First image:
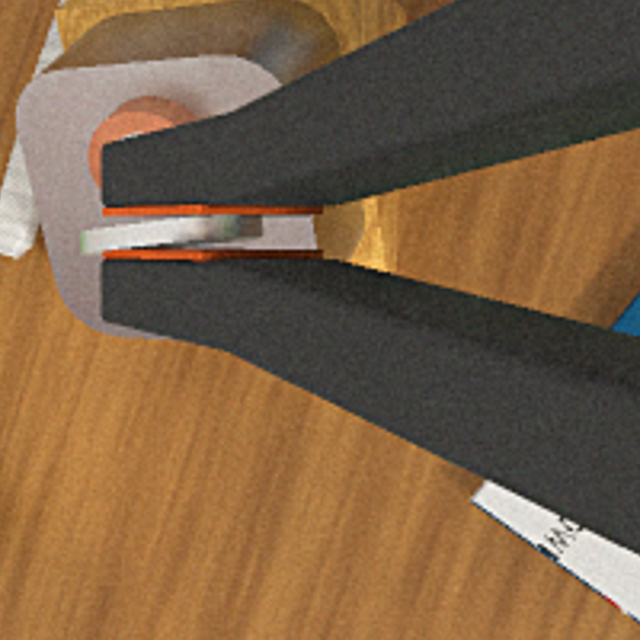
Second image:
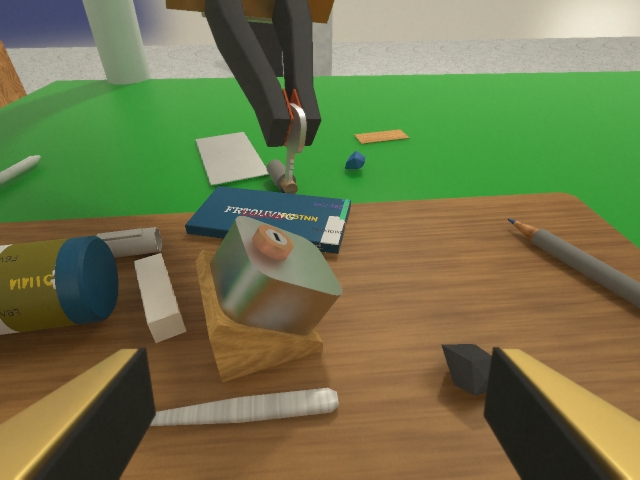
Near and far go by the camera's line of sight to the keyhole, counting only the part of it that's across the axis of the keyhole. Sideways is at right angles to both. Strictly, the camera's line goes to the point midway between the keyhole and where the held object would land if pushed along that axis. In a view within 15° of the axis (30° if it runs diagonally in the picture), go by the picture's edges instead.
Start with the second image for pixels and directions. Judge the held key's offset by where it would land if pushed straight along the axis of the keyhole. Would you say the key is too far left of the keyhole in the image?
Yes

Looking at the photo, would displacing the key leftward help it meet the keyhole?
No

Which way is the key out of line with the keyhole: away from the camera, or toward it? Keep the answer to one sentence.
It is out of line away from the camera.

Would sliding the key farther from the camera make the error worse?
Yes

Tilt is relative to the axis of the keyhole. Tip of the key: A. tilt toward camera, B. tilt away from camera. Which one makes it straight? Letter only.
A

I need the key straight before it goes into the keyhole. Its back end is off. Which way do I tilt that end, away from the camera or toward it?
Away from the camera.

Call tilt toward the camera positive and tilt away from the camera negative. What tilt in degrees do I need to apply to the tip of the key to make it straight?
+15°

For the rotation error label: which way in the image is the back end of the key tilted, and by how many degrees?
Left, 24°

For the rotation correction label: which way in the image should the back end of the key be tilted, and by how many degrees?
Right, 24°
